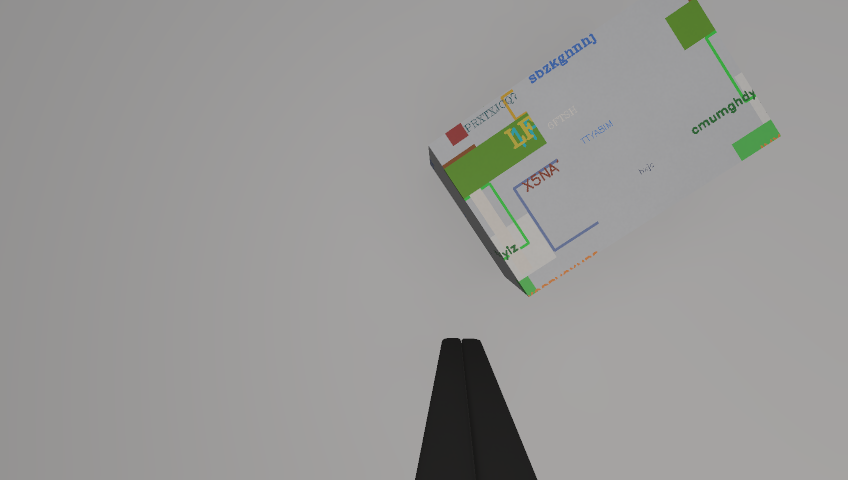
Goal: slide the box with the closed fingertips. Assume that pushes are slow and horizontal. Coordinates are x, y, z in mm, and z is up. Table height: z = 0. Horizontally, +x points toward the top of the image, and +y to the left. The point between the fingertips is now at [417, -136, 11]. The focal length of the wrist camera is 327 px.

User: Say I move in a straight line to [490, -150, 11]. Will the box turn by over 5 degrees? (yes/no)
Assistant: yes
